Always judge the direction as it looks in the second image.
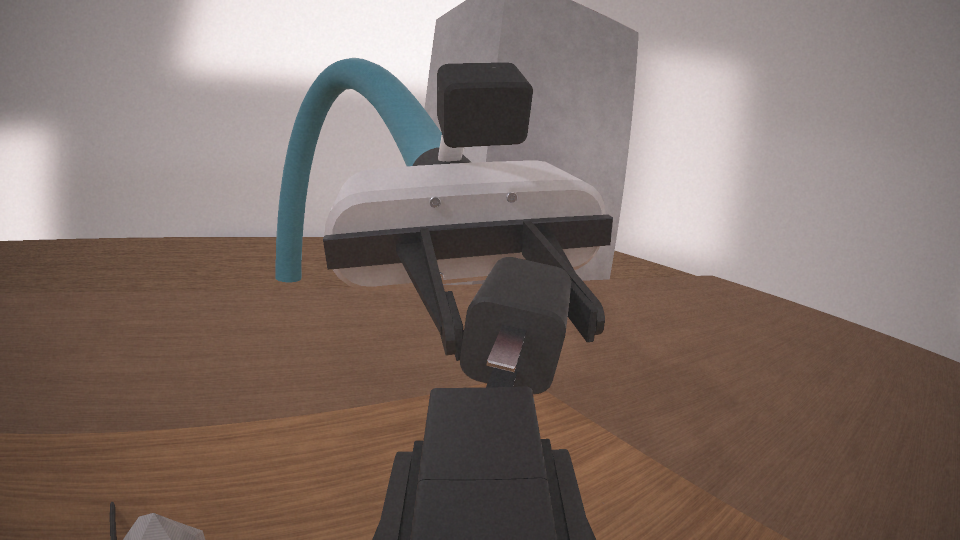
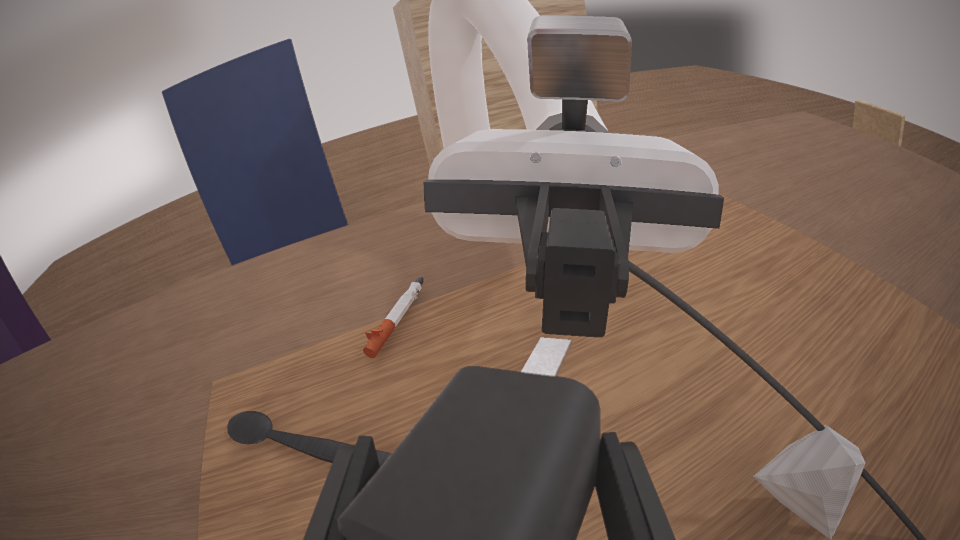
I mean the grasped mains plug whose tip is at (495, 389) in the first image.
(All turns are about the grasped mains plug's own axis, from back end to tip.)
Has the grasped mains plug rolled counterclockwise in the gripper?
Yes
